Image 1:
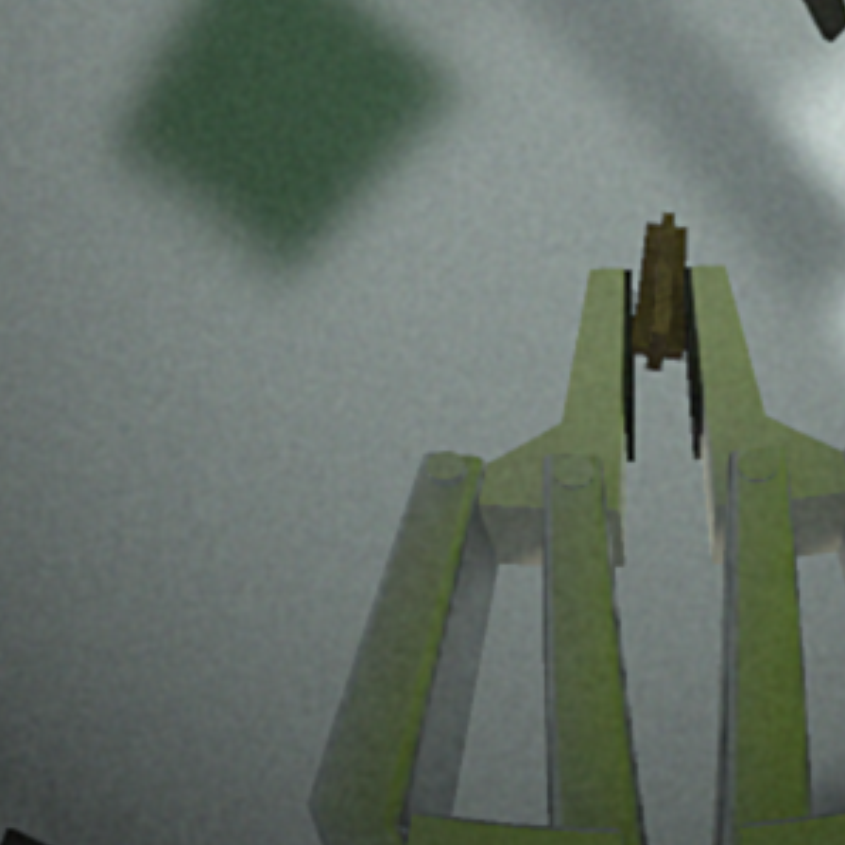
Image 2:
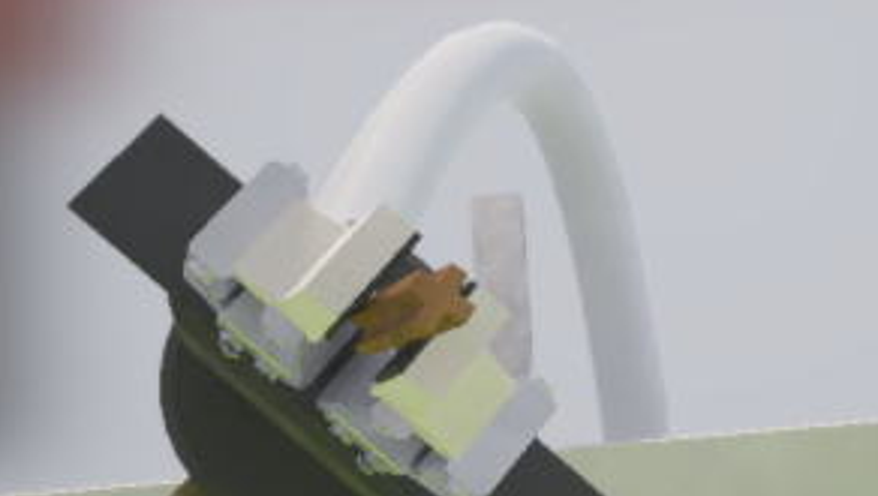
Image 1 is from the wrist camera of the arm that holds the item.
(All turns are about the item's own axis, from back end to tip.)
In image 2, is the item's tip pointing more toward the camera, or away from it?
toward

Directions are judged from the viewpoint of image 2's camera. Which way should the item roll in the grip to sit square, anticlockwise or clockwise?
clockwise
